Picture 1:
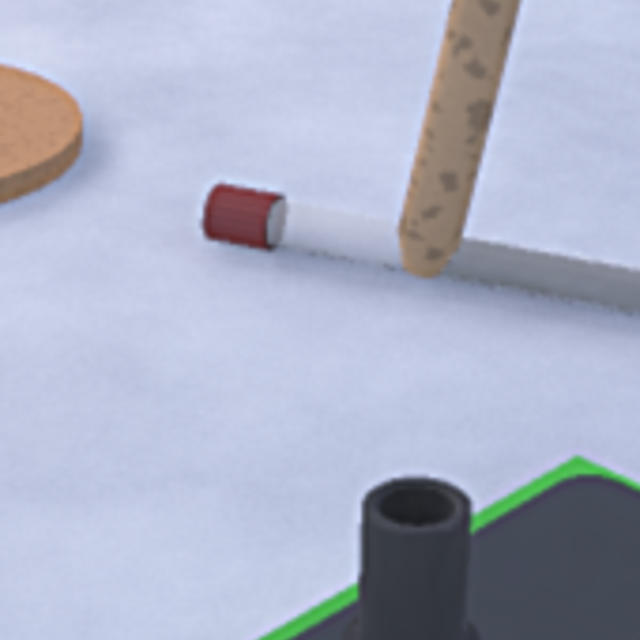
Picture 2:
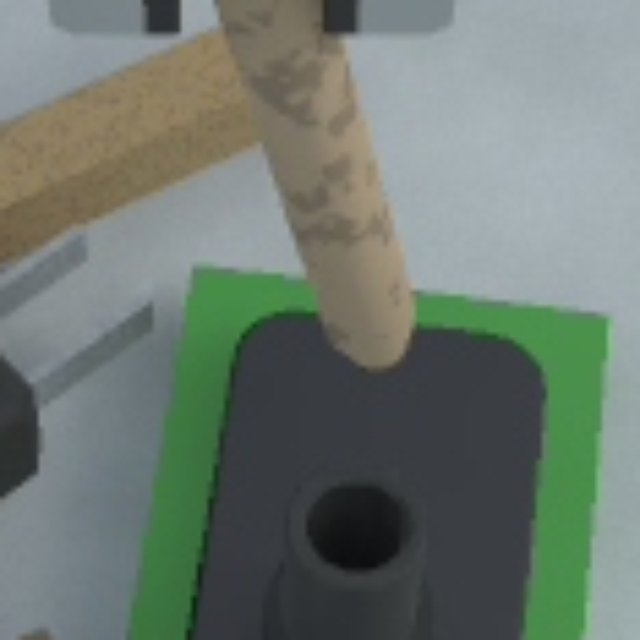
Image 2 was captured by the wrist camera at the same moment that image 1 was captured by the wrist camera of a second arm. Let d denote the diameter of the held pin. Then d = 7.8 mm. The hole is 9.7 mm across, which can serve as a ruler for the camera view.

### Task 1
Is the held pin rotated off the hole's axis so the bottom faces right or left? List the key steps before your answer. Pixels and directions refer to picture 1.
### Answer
Bottom at (421, 267)
30 mm back along its center line: (473, 52)
If it were straight, that would be at (432, 35)
The difference has a component of 42.2 px right
At about 8.63 px/mm, that's 42.2 / 8.63 = 4.9 mm
Its back end leans asin(4.9 / 30) = 9° that way, so its bottom points left
Answer: left

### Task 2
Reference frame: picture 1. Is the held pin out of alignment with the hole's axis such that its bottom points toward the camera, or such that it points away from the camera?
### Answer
away

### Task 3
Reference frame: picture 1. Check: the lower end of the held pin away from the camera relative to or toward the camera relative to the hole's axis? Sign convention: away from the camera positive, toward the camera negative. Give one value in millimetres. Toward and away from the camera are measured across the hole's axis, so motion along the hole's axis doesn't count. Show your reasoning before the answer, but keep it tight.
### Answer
Picture 1: bottom at (421, 267), hole at (417, 503)
Picture 2: bottom at (378, 345), hole at (356, 524)
Let g be the gap along the axis, d the offset away from picture 1's camera, and s the offset to the right in picture 1
s ≈ -0.8 mm
In picture 1 it looks 28.2 mm out along the axis: 0.86 g + 0.52 d = 28.2
In picture 2 it looks 15.3 mm out along the axis: 0.45 g - 0.7 d - 0.56 s = 15.3
Solving: g = 32.9 mm, d = -0.1 mm
Answer: -0.1

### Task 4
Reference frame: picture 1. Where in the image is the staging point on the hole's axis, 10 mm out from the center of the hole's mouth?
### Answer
(420, 433)

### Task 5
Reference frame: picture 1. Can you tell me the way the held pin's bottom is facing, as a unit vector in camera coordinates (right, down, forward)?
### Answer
[-0.25, 0.86, 0.43]

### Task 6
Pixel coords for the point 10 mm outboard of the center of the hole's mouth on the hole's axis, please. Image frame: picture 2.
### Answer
(360, 476)

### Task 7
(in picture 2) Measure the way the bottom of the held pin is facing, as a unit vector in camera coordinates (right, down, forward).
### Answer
[0.20, 0.45, 0.87]

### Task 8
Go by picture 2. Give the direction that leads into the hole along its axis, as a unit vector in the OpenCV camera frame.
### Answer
[0.00, 0.46, 0.89]

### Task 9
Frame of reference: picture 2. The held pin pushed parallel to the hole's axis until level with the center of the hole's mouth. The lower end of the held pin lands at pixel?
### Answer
(362, 519)

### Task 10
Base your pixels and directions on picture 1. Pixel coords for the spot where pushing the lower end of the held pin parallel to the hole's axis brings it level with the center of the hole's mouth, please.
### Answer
(410, 503)
